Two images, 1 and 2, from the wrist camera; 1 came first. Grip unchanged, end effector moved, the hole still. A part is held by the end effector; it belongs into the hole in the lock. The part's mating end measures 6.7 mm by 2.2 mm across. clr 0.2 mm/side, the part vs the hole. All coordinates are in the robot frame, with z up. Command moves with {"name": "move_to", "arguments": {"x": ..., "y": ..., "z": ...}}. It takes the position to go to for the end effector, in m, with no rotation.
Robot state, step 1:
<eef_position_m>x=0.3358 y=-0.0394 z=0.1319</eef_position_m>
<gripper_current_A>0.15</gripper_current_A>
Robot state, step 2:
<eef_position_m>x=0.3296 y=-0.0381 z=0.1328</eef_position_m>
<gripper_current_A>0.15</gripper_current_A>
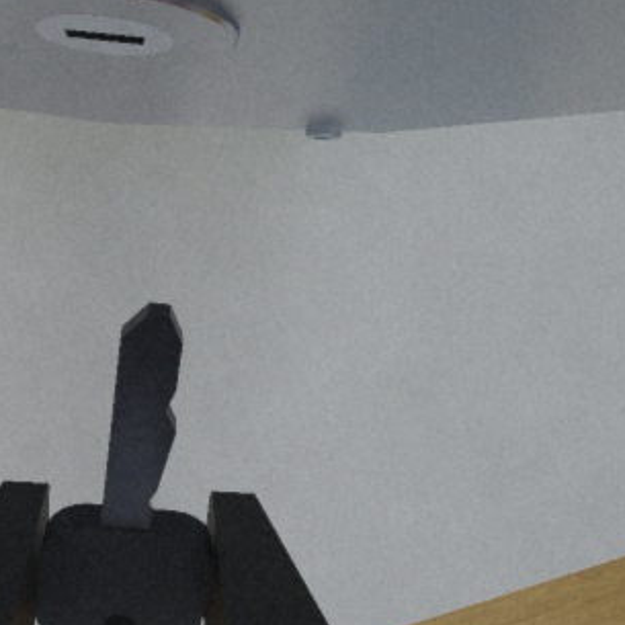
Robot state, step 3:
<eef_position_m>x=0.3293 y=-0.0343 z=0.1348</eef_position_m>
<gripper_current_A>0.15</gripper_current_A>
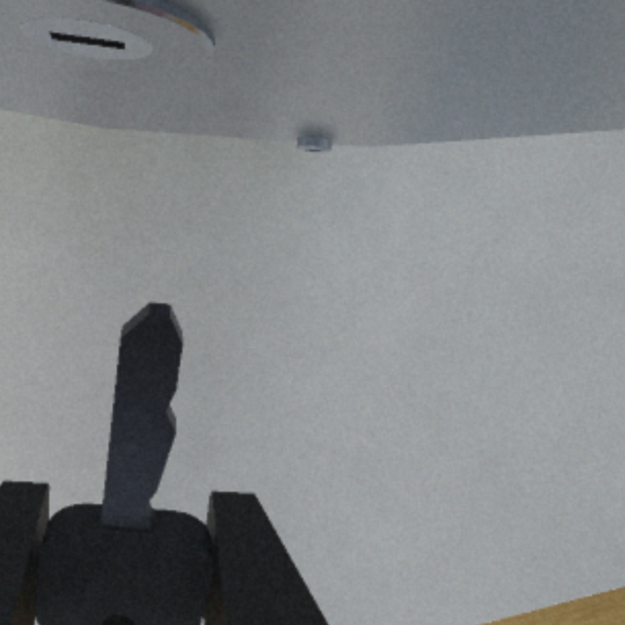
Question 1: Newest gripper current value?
0.15 A
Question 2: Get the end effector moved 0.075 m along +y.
{"name": "move_to", "arguments": {"x": 0.3293, "y": 0.0407, "z": 0.1348}}
